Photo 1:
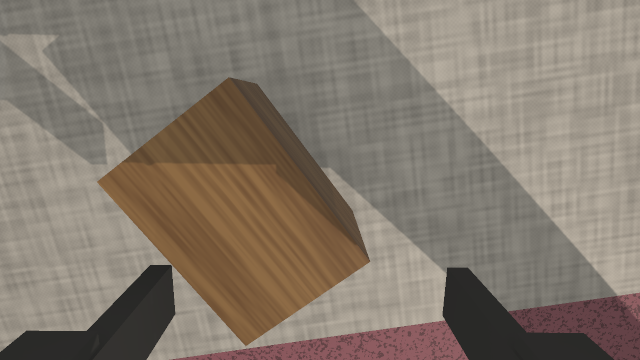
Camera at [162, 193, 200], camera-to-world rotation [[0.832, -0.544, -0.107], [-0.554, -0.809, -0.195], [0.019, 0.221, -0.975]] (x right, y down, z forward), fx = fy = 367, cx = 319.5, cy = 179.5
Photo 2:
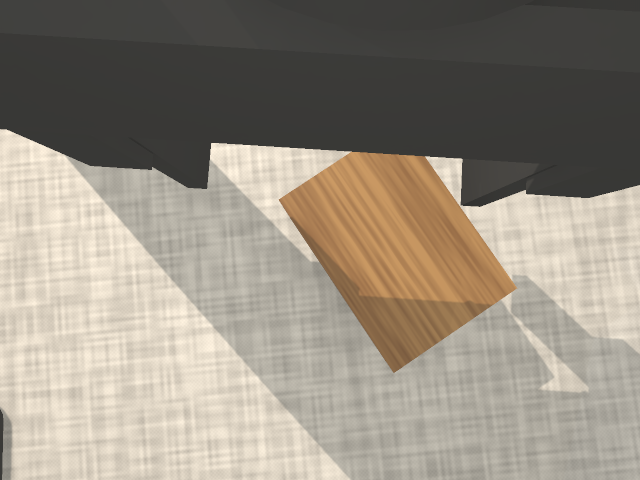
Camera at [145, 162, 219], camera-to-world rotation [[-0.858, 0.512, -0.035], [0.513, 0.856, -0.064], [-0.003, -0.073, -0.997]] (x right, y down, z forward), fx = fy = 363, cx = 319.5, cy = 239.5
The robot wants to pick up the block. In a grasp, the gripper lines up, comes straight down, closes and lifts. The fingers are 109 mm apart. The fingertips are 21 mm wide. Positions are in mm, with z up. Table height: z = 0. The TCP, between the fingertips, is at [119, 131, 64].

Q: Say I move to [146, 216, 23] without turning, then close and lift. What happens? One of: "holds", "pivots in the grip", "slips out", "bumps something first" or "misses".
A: slips out
